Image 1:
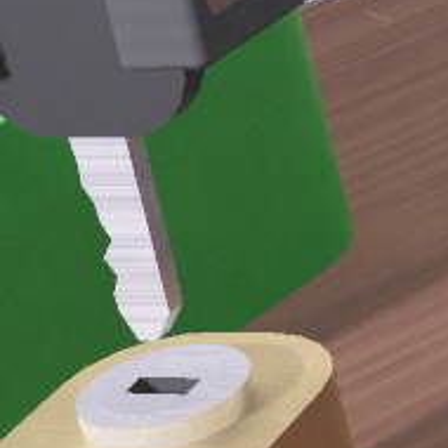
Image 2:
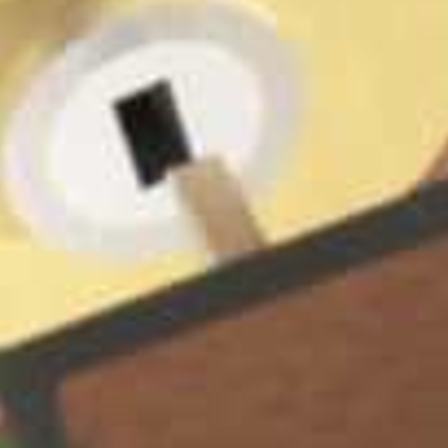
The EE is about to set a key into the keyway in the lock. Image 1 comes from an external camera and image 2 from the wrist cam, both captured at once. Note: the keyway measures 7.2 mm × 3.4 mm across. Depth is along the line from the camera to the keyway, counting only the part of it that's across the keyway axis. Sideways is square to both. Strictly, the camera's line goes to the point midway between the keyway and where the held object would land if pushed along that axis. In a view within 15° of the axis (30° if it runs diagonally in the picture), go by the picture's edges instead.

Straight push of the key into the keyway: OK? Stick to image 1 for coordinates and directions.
No. Tilt the key's tail end 2 degrees to the near side, pivoting on its tip. Move the key 0.6 mm left and 0.9 mm to the far side. Then push it straight in.
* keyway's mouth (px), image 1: [163, 385]
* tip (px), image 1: [155, 334]
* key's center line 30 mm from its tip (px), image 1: [80, 44]
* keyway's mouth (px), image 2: [154, 135]
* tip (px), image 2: [192, 176]
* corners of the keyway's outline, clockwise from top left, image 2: [109, 101], [168, 75], [197, 168], [140, 192]
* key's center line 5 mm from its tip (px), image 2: [220, 227]
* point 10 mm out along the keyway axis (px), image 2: [216, 232]
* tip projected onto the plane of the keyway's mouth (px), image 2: [155, 118]
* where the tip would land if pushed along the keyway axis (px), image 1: [170, 387]
